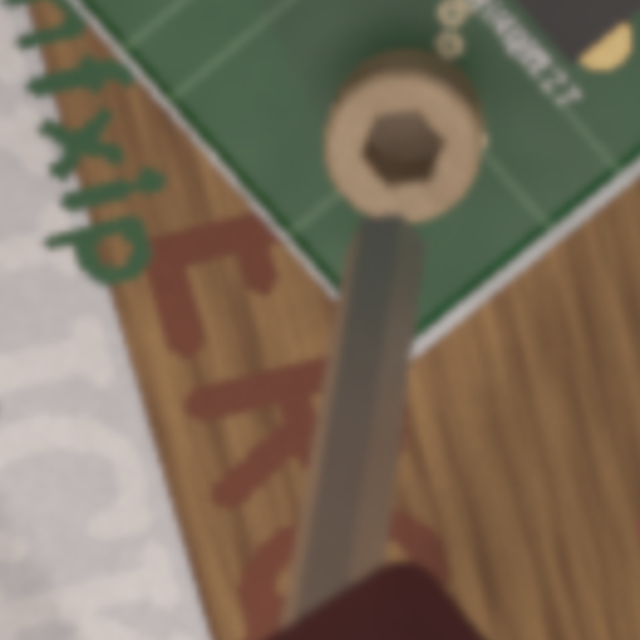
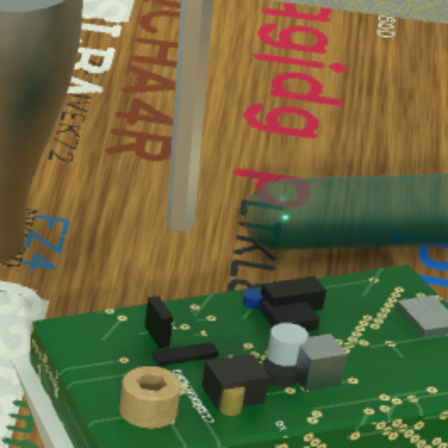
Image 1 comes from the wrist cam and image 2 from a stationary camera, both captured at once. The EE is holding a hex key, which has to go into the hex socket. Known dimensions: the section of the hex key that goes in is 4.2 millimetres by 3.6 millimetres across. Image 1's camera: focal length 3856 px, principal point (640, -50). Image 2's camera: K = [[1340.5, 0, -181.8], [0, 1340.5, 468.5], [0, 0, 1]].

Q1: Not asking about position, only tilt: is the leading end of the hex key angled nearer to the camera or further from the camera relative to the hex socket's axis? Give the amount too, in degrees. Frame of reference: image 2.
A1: Further, 7.7°
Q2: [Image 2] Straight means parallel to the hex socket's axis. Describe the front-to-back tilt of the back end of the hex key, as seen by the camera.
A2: Leaning toward the camera
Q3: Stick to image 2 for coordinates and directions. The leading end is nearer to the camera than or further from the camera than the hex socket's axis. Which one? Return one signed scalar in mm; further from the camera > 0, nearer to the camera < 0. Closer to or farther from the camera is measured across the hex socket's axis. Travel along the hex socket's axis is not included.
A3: 2
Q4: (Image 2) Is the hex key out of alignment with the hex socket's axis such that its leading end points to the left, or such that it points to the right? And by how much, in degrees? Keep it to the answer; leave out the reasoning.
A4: Right, 2.3°
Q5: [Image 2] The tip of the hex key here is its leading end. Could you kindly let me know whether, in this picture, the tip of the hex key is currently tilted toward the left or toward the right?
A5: The tip is tilted toward the right.
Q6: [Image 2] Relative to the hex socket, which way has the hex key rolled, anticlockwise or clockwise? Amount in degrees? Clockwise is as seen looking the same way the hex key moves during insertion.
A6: Clockwise, 4.7°
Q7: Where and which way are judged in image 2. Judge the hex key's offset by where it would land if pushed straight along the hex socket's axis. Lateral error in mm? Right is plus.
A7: 1 mm
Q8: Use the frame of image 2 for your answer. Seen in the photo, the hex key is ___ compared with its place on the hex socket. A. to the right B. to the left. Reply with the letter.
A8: A
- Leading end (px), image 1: (386, 245)
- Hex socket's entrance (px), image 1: (402, 148)
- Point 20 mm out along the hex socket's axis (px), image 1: (381, 240)
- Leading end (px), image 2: (180, 224)
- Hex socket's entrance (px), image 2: (151, 381)
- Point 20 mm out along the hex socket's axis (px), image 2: (164, 276)
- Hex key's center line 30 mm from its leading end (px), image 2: (193, 44)
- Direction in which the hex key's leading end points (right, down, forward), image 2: [0.13, 0.68, 0.73]
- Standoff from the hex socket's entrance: 28 mm
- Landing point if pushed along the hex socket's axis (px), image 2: (160, 376)
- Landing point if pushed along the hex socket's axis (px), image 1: (414, 114)
